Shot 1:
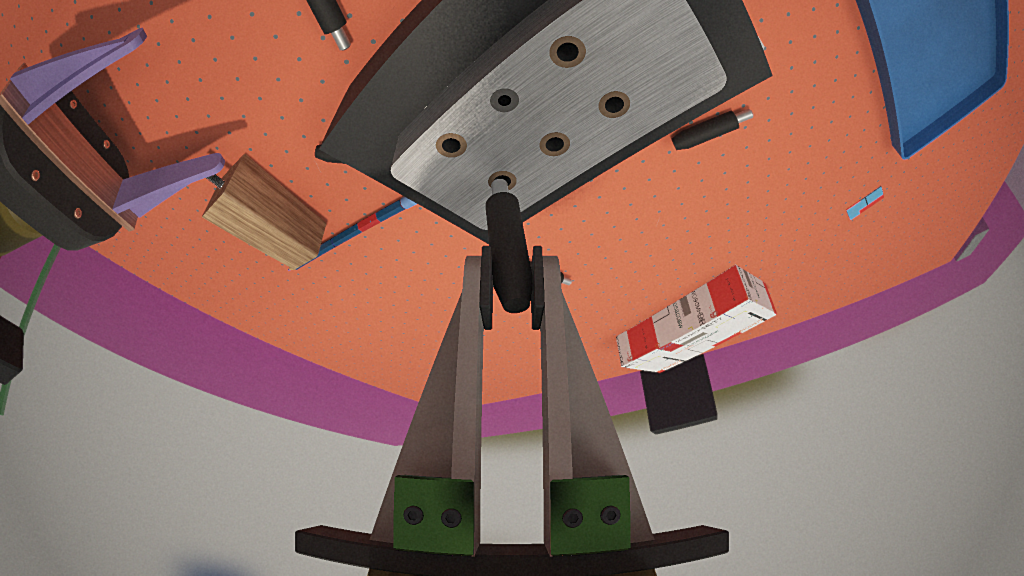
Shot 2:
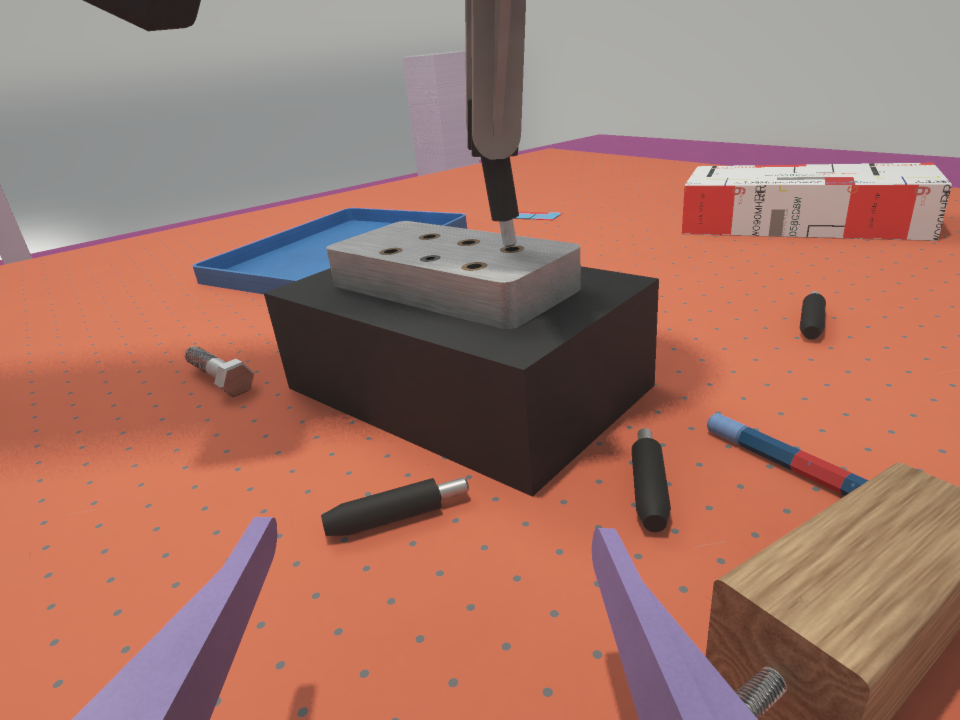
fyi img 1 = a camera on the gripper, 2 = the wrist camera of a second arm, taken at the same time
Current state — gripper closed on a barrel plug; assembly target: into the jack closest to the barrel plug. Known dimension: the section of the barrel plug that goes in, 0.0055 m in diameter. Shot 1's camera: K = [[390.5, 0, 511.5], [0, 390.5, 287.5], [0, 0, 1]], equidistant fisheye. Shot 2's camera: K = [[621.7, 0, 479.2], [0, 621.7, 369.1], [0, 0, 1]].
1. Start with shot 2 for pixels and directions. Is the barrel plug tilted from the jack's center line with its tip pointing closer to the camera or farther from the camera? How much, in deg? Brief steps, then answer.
Tip at (510, 245)
30 mm back along its center line: (496, 166)
If it were straight, that would be at (504, 166)
The difference has a component of 0.6 px farther from the camera
At about 0.47 px/mm, that's 0.6 / 0.47 = 1.3 mm
Its tail end leans asin(1.3 / 30) = 2° that way, so its tip points closer to the camera
Final answer: Closer, 2°
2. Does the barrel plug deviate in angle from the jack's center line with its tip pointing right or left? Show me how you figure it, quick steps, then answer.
Tip at (510, 245)
30 mm back along its center line: (496, 166)
If it were straight, that would be at (504, 166)
The difference has a component of 7.8 px left
At about 2.7 px/mm, that's 7.8 / 2.7 = 2.9 mm
Its tail end leans asin(2.9 / 30) = 6° that way, so its tip points right
Final answer: Right
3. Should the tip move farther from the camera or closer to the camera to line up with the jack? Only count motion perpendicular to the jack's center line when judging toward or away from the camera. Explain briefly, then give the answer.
Shot 2: tip at (510, 245), jack at (512, 249)
Shot 1: tip at (499, 183), jack at (502, 181)
Let g be the gap along the axis, d the offset away from shot 2's camera, and s the offset to the right in shot 2
s ≈ -0.7 mm
In shot 2 it looks 1.5 mm out along the axis: 0.96 g + 0.29 d = 1.5
In shot 1 it looks -1.1 mm across the axis (right is positive): 0.99 d - 0.17 s = -1.1
Solving: g = 1.9 mm, d = -1.2 mm
Final answer: Farther
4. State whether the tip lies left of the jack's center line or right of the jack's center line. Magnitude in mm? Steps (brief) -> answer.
Tip at (510, 245), jack at (512, 249)
Gap along the axis ≈ 1.9 mm
Pushed straight in, it lands at (510, 250)
Its miss has a component of 1.7 px left
Scale that way ≈ 2.54 px/mm
Offset = 1.7 / 2.54 = 0.7 mm
Final answer: Left, 0.7 mm
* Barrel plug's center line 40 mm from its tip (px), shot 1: (512, 276)
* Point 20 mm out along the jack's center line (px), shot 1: (504, 225)
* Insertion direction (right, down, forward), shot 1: [-0.06, -0.85, 0.52]
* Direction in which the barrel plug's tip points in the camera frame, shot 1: [-0.11, -0.80, 0.59]
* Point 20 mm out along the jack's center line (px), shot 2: (508, 198)
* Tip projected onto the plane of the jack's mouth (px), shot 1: (498, 179)
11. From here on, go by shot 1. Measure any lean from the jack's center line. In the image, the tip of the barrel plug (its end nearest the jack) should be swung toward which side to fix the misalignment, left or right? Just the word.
right
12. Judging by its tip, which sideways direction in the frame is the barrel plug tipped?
Left
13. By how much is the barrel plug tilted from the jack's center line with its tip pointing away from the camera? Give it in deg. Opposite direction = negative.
5
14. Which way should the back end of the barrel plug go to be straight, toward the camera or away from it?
Away from the camera, by 5°.
